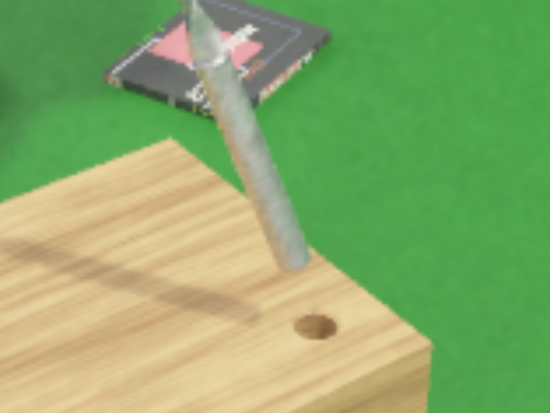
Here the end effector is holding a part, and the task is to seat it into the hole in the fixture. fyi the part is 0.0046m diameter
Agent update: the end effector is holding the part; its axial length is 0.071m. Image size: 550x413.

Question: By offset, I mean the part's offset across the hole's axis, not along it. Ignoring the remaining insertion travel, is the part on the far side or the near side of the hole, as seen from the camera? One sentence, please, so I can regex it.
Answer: It is on the near side.
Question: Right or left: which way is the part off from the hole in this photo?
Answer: It's off to the left.
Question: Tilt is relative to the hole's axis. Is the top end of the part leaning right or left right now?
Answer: Left
